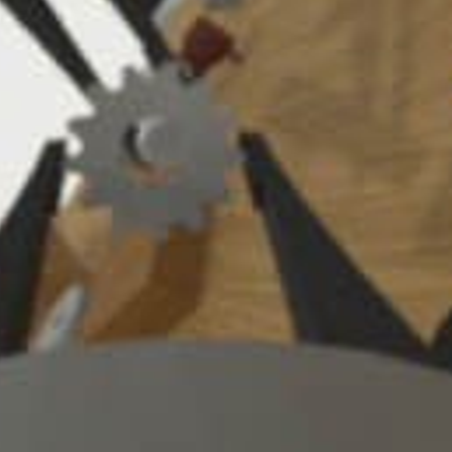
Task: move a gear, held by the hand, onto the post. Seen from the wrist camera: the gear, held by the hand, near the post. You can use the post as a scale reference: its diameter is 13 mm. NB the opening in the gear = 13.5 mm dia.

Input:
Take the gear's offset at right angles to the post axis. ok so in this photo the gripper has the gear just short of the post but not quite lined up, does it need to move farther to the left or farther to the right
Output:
farther to the right
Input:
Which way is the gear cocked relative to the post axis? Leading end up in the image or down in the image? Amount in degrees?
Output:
6.6 degrees down
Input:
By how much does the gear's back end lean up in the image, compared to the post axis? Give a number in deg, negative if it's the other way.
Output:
6.6
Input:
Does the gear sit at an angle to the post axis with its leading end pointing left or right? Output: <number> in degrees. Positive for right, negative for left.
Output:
-0.8
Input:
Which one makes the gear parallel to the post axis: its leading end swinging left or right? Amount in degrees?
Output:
0.8 degrees right
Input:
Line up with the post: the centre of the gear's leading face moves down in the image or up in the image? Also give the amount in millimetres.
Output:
3 mm down
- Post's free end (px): [166, 144]
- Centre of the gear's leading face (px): [153, 147]
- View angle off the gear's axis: 3.6 degrees
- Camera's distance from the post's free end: 19.6 cm
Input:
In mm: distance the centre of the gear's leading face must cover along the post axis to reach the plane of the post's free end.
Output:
Hard to tell from nearly end-on: about 5 to 26 mm. A look from the side would settle it.
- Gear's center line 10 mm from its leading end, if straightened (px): [152, 156]
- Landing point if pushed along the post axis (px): [154, 133]
